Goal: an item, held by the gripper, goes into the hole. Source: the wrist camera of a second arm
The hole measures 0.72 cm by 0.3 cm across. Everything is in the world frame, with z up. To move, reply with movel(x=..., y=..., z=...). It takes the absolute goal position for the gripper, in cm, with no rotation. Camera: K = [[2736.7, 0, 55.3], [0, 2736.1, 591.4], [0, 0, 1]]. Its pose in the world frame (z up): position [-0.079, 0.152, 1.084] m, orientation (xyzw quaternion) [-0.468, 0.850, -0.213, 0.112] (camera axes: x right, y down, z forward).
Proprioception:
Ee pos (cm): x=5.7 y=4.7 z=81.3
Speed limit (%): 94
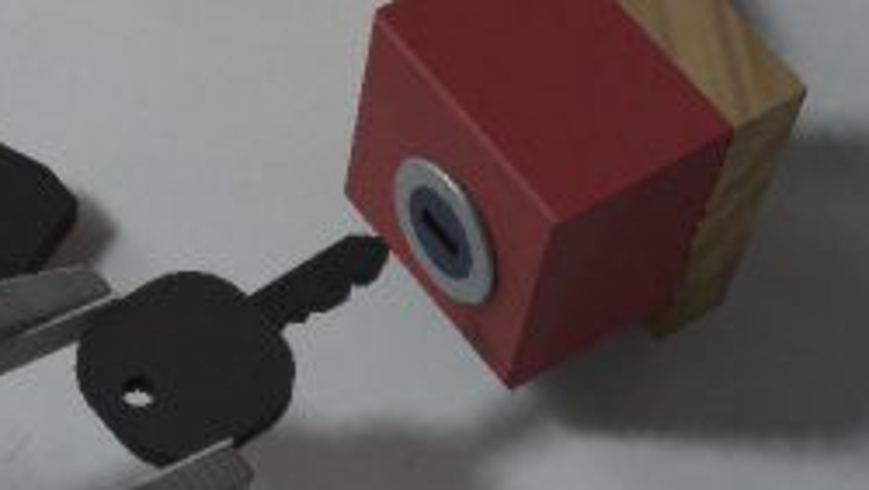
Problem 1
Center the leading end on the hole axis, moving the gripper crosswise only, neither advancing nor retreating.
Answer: movel(x=5.7, y=4.7, z=81.0)

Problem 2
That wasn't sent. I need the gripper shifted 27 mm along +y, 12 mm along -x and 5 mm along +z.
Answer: movel(x=4.5, y=7.4, z=81.8)
